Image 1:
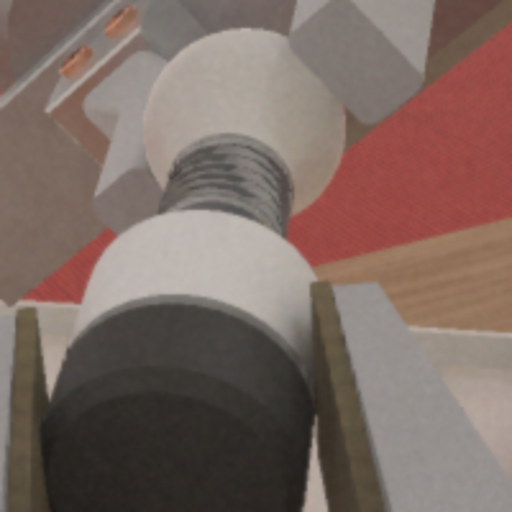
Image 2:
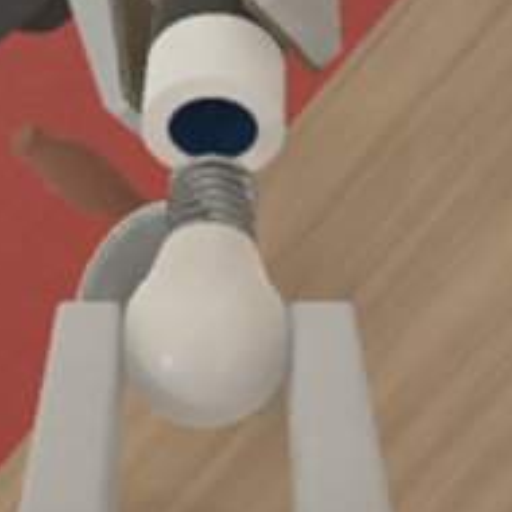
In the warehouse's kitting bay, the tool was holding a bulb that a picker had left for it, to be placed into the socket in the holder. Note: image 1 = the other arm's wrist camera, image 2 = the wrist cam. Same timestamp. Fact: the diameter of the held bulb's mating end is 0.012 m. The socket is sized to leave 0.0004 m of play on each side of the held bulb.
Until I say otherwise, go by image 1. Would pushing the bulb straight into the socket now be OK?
Yes. It's lined up and straight, so slide it straight in.

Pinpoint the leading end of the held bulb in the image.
(214, 255)

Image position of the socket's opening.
(204, 314)

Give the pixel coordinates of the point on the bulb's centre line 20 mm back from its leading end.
(238, 151)

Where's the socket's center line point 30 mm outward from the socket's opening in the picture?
(241, 150)

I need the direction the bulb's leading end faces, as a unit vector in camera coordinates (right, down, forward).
[-0.24, 0.53, -0.81]

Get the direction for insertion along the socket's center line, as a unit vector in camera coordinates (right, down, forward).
[-0.24, 0.53, -0.81]

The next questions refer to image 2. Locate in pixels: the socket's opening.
(212, 130)

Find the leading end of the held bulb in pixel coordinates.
(212, 183)

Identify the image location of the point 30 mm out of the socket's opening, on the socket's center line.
(204, 305)

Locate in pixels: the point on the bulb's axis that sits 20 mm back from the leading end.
(207, 306)

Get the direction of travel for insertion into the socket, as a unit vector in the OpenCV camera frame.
[0.04, -0.73, 0.69]

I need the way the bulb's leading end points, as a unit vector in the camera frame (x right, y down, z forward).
[0.04, -0.73, 0.69]

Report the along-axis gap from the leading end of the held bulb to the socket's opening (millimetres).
10.1

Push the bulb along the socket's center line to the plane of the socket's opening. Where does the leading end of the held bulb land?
(215, 129)

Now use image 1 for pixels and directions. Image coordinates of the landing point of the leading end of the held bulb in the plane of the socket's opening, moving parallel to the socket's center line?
(200, 316)
